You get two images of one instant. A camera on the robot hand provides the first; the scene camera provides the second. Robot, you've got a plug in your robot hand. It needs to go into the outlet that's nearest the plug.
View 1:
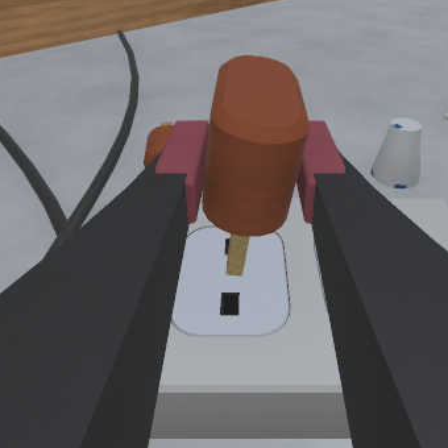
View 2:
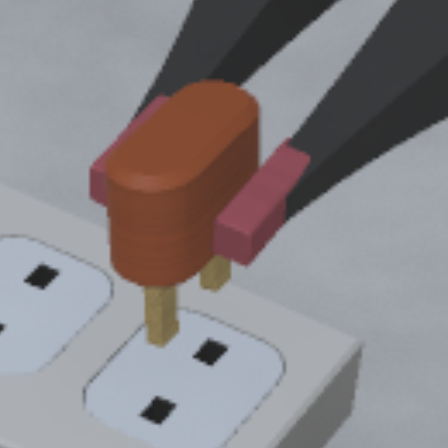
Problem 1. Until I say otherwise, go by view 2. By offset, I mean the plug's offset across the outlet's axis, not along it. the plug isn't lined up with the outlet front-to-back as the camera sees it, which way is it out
back, away from the camera
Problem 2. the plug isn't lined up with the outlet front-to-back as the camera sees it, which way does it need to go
forward, toward the camera
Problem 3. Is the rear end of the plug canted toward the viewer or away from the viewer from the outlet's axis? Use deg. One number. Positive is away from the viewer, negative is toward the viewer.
5
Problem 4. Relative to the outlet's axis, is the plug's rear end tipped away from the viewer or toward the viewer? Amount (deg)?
5° away
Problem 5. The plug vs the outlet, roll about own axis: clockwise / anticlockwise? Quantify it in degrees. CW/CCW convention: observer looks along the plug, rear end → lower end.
0°
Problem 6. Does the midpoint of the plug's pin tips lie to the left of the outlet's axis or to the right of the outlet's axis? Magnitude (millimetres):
0.5 mm left
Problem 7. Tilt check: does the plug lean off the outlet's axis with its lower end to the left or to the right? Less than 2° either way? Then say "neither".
right
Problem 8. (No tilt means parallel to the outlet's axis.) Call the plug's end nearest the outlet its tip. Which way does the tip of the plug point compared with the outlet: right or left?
Right
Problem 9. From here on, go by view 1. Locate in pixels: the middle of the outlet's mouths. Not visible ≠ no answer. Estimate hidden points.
(231, 272)
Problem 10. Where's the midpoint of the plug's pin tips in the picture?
(235, 235)
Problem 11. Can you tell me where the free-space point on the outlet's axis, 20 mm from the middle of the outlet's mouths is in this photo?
(229, 222)
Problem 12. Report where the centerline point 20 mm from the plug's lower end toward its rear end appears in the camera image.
(245, 177)
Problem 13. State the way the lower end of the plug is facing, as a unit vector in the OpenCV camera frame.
[-0.14, 0.84, 0.52]
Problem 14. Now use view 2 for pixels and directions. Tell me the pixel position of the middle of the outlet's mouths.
(184, 381)
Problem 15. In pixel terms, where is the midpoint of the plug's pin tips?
(189, 311)
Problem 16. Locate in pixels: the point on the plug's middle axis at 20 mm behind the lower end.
(186, 232)
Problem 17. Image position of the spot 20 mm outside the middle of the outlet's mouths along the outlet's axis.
(192, 311)
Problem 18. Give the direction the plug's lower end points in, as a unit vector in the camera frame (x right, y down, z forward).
[0.08, 0.76, 0.65]
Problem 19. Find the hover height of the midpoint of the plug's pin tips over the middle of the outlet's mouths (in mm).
17.4
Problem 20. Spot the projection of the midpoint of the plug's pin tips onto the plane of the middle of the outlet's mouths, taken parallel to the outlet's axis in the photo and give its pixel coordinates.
(183, 371)
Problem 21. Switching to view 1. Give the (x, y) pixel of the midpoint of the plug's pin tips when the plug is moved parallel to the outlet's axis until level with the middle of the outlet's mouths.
(236, 278)
